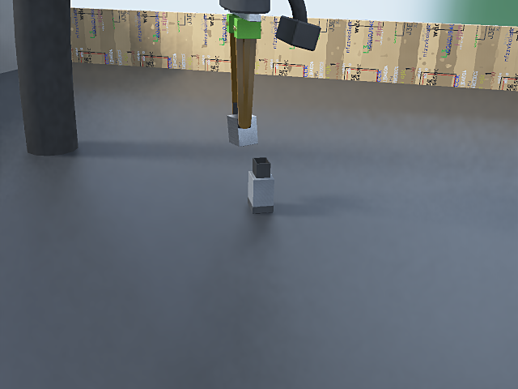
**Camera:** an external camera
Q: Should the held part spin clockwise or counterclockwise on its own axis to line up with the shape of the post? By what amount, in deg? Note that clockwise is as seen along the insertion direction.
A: clockwise, 14 degrees
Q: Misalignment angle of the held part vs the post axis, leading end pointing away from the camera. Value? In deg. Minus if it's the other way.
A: -4
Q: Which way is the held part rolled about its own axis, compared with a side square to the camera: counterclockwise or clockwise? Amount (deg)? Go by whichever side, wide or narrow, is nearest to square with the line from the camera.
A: counterclockwise, 23 degrees
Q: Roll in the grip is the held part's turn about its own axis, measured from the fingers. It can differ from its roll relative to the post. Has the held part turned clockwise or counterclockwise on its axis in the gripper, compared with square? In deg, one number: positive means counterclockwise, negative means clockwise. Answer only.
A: 15
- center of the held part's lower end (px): (243, 143)
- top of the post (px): (261, 160)
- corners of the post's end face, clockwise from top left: (252, 157), (266, 157), (270, 163), (256, 164)
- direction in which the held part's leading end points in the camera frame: [0.07, 0.95, 0.31]
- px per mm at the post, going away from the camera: 0.3
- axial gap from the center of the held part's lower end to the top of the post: 9.7 mm
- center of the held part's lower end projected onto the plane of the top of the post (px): (243, 152)
